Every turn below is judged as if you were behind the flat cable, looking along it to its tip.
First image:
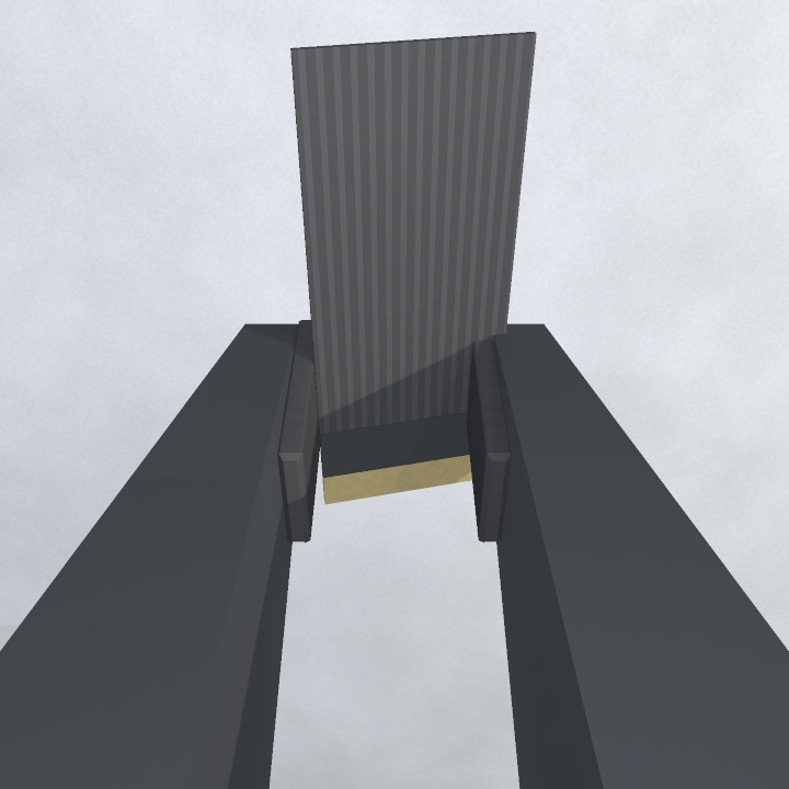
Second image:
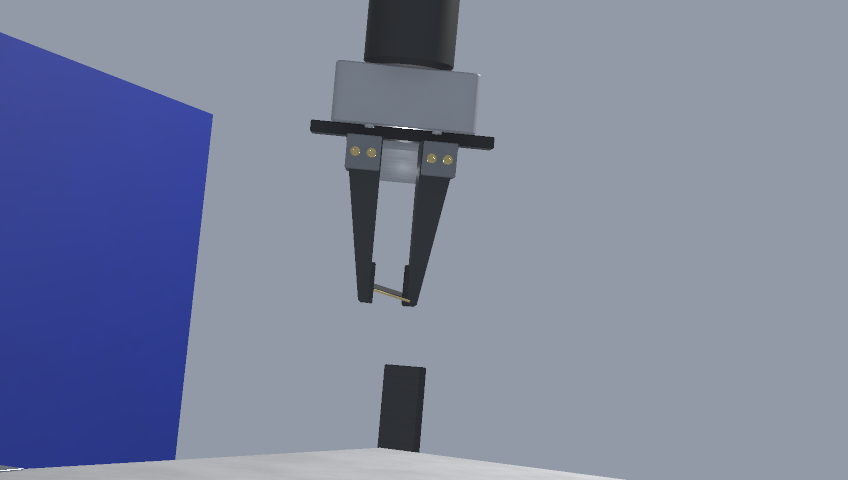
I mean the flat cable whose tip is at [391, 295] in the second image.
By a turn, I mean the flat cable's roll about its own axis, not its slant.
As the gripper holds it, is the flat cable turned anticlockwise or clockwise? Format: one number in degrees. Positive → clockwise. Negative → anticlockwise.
-13

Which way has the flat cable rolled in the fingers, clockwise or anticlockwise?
anticlockwise
